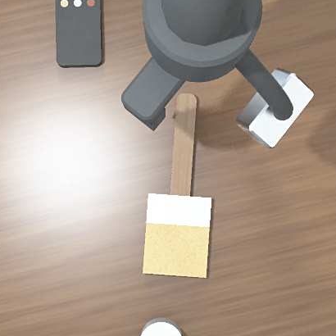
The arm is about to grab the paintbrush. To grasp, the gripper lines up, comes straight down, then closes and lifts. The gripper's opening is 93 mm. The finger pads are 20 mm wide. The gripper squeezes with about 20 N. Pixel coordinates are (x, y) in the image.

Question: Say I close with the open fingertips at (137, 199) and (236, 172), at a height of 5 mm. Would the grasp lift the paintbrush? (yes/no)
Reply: yes
